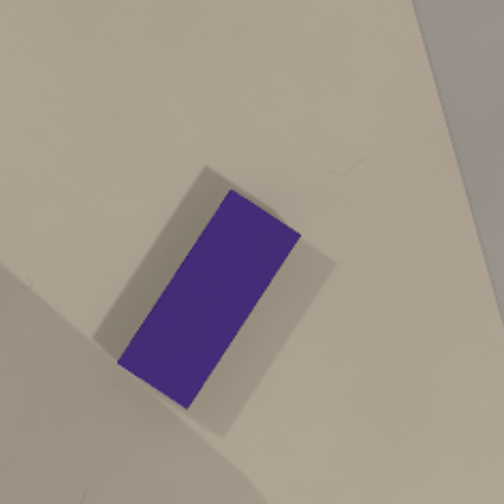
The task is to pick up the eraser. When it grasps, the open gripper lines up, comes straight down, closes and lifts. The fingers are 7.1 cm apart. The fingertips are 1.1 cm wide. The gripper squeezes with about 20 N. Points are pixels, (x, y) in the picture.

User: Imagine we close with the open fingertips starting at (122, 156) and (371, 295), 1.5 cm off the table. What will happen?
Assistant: The fingers miss it, and close on air.
